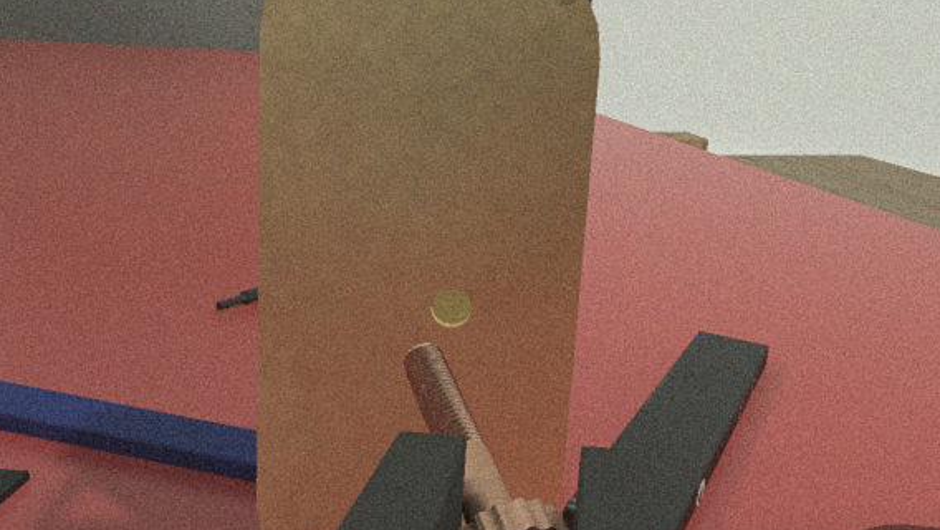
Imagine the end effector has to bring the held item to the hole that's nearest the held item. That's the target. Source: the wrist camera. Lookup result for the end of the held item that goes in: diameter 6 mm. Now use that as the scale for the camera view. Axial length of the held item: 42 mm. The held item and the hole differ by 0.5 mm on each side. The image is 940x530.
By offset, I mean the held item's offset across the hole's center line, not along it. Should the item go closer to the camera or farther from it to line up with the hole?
Farther
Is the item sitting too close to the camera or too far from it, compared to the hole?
Too close
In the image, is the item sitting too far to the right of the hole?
No
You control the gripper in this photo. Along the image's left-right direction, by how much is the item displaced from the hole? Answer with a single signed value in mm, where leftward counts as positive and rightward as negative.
+3.4 mm
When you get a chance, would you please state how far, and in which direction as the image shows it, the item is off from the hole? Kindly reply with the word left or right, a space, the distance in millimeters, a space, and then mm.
left 3.4 mm
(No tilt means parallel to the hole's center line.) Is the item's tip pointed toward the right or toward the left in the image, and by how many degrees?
Toward the left, 19.1°
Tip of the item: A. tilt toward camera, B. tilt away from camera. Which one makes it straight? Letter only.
B
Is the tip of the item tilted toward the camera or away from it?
toward
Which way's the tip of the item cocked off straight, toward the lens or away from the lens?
Toward
